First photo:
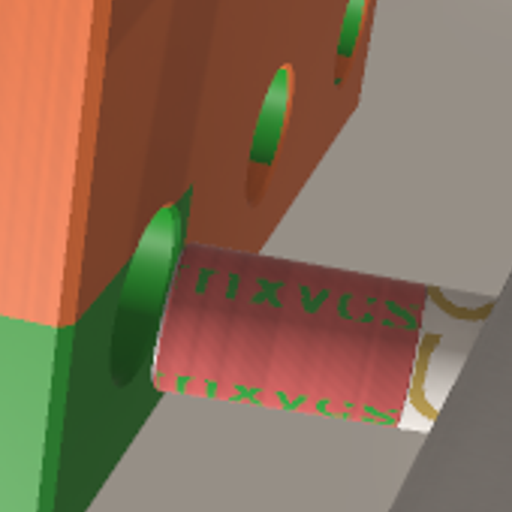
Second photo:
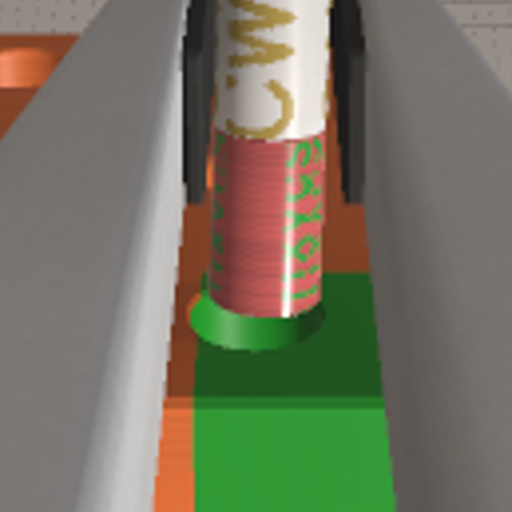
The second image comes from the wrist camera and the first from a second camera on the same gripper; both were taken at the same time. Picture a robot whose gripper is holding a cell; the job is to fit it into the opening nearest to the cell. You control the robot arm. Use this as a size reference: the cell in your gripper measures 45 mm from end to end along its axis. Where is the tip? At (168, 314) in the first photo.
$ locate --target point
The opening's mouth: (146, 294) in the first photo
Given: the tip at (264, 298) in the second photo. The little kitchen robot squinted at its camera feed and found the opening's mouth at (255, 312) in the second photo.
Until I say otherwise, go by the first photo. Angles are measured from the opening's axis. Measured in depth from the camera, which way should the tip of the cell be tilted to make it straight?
Away from the camera

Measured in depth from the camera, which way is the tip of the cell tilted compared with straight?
Toward the camera
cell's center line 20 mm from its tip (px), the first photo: (452, 362)
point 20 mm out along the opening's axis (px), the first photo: (427, 356)
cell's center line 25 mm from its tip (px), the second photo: (272, 40)
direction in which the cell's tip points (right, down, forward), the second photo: [-0.03, 0.99, 0.16]
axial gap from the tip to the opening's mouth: 2 mm
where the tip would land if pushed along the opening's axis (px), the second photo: (264, 315)
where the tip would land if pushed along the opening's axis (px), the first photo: (142, 308)
